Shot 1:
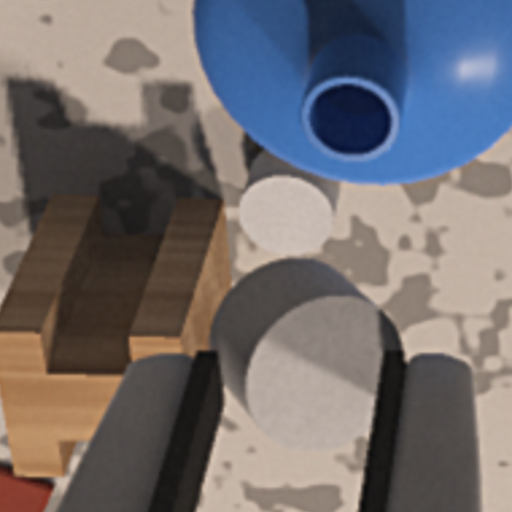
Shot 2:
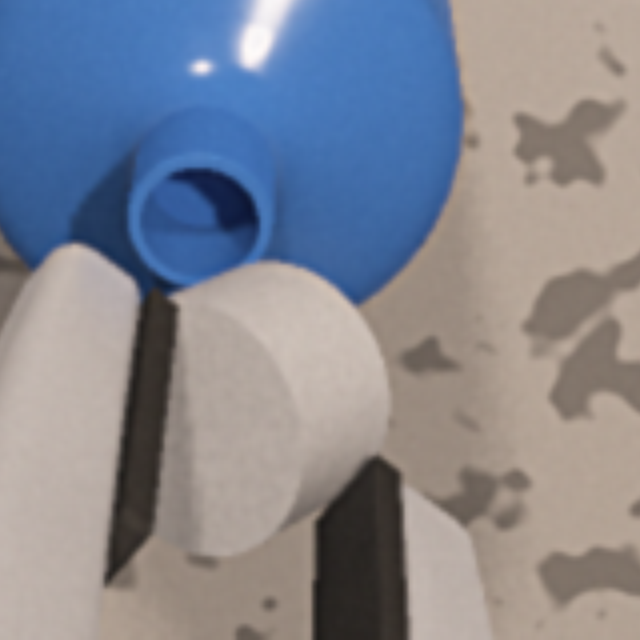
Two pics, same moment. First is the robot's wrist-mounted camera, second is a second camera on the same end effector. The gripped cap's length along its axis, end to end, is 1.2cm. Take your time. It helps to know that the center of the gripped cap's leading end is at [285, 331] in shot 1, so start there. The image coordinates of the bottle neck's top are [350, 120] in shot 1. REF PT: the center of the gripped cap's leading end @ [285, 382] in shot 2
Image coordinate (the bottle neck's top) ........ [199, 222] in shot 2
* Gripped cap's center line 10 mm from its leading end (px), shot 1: [320, 367]
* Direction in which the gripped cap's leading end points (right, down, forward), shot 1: [-0.50, -0.32, 0.81]
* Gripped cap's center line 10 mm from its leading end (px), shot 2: [208, 420]
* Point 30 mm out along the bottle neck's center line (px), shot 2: [180, 404]
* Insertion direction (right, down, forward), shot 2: [0.08, -0.24, 0.97]
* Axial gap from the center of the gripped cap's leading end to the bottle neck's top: 32 mm
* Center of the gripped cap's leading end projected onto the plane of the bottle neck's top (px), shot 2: [290, 188]
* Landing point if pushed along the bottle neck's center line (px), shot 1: [323, 171]
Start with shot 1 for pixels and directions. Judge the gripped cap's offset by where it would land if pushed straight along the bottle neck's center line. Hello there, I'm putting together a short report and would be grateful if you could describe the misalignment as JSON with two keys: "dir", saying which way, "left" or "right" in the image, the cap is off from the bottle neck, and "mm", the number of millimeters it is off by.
{"dir": "left", "mm": 2}
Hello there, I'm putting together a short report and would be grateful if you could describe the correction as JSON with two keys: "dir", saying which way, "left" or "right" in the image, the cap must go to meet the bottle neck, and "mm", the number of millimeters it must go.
{"dir": "right", "mm": 2}
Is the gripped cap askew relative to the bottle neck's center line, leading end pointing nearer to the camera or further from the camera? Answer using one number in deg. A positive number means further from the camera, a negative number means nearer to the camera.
20.1
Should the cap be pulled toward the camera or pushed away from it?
pulled
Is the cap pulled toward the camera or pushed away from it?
pushed
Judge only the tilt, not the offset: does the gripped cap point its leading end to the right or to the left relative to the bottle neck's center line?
Left
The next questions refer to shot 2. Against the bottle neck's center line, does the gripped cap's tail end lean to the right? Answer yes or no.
No
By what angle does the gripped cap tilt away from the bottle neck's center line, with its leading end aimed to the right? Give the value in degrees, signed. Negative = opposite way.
30.8
